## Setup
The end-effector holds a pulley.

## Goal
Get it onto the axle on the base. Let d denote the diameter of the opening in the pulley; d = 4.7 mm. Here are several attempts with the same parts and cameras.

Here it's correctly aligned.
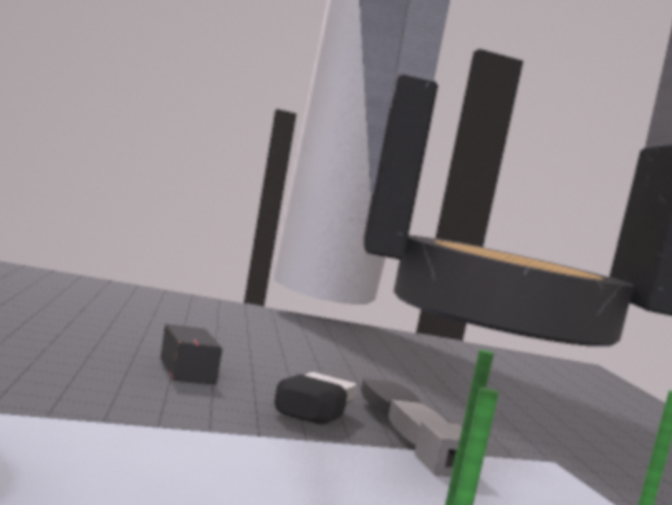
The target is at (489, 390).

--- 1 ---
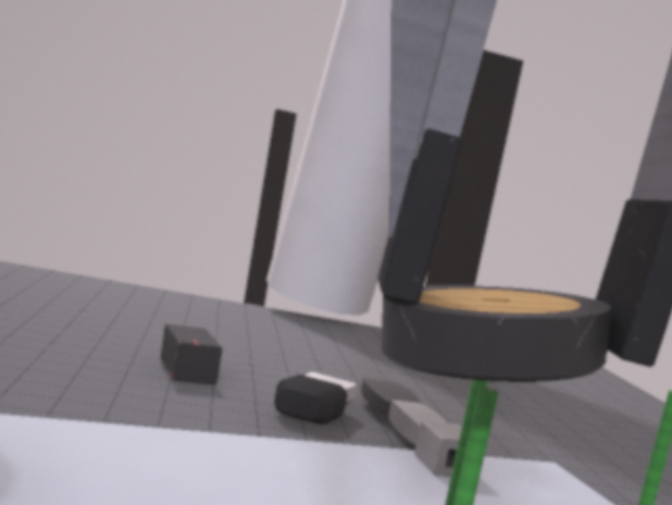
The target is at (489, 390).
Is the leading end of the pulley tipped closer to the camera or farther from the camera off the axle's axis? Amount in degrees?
Farther, 2°

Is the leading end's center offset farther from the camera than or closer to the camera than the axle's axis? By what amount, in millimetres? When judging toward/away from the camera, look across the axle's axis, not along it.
Farther, 2.9 mm

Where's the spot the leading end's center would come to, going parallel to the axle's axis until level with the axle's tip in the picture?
(486, 385)

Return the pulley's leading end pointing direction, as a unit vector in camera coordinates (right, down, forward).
[-0.05, 0.97, 0.24]

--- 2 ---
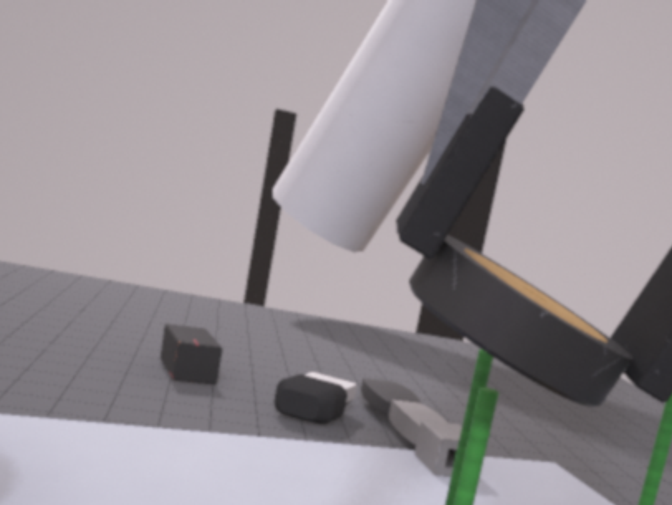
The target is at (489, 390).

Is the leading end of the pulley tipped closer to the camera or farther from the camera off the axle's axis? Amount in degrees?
0°

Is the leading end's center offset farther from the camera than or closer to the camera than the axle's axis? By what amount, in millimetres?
Farther, 0.9 mm

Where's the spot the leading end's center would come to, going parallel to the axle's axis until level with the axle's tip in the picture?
(493, 389)

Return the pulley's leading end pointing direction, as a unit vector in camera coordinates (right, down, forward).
[-0.53, 0.82, 0.20]

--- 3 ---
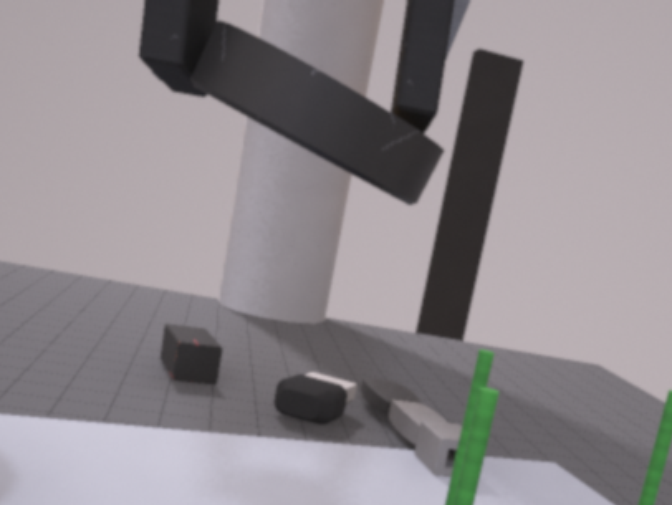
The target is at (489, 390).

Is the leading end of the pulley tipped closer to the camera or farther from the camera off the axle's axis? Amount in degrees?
0°

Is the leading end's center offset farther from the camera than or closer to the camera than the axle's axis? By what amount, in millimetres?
Closer, 2.1 mm

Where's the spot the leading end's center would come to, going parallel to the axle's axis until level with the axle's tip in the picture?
(271, 349)

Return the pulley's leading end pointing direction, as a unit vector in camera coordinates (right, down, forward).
[-0.48, 0.86, 0.17]

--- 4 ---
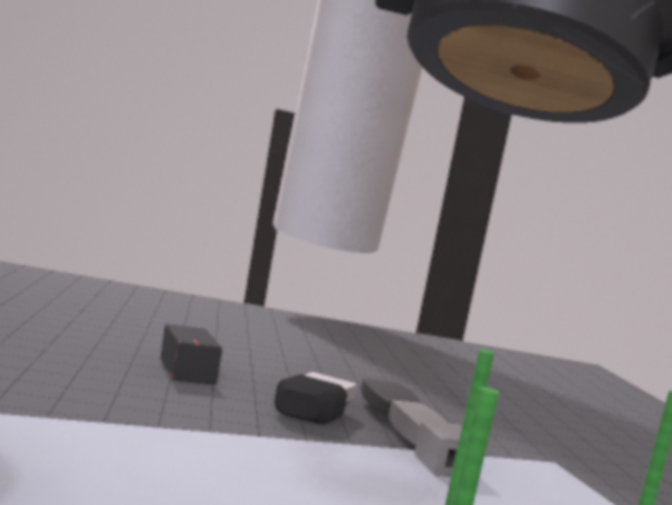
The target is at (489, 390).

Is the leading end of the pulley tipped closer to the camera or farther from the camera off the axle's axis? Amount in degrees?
Closer, 15°

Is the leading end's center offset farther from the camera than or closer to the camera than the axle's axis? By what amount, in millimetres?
Closer, 2.0 mm

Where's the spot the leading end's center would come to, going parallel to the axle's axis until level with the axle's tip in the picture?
(457, 385)

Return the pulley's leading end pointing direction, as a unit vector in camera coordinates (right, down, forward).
[-0.24, 0.97, -0.05]

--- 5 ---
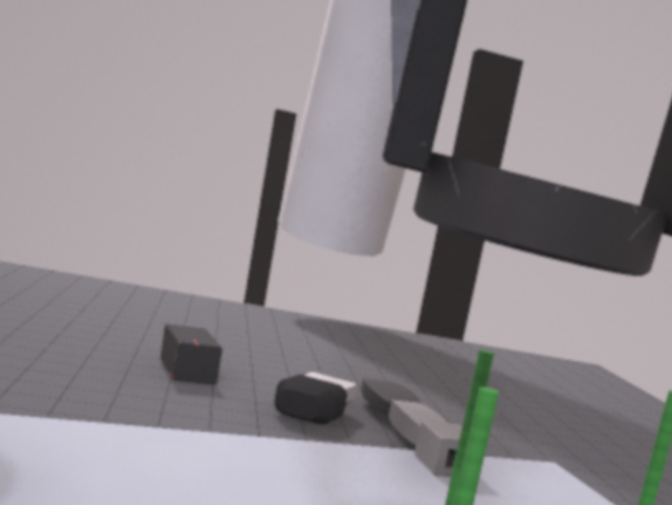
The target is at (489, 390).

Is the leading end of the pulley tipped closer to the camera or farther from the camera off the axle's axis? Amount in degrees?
Farther, 2°

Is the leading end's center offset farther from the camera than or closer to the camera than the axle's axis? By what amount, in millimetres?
Closer, 5.0 mm

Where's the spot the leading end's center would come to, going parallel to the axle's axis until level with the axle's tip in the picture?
(495, 397)

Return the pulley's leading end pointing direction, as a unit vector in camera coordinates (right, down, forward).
[-0.25, 0.94, 0.24]

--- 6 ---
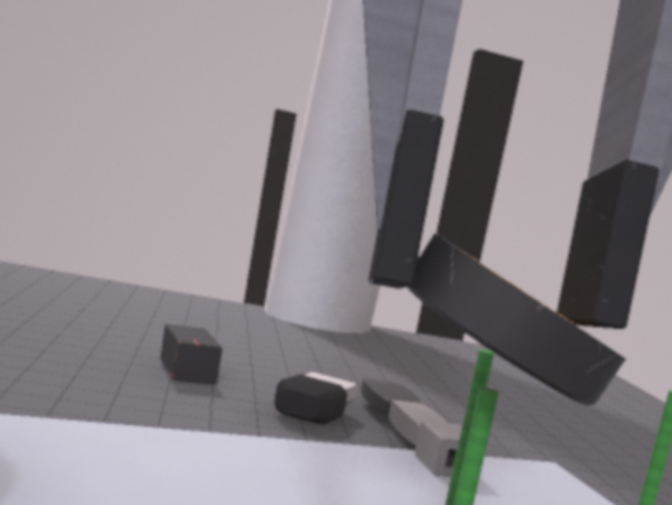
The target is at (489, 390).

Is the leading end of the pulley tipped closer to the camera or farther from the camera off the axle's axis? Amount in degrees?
Closer, 4°

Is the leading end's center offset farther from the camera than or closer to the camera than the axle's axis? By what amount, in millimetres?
Farther, 1.8 mm

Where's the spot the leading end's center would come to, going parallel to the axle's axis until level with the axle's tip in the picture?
(488, 387)

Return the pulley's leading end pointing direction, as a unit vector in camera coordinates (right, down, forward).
[-0.54, 0.83, 0.14]

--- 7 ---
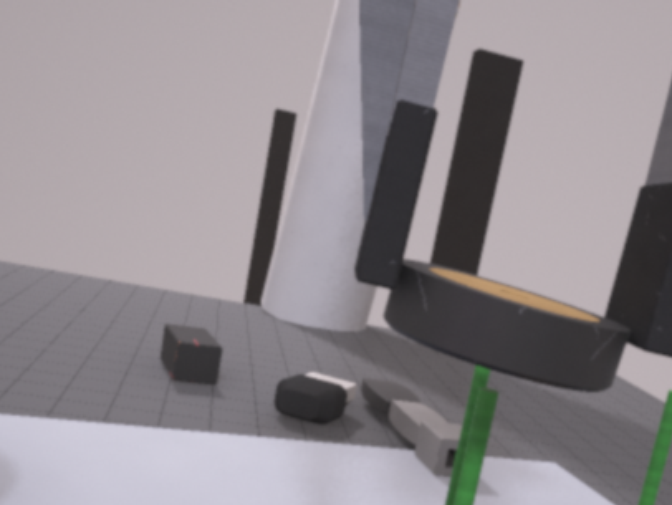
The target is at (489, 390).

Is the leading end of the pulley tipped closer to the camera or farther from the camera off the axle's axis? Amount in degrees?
Closer, 1°

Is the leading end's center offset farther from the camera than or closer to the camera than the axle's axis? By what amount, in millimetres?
Closer, 5.1 mm

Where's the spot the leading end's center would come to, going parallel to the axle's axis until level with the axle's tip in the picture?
(486, 395)

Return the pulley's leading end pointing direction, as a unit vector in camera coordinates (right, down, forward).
[-0.29, 0.94, 0.19]
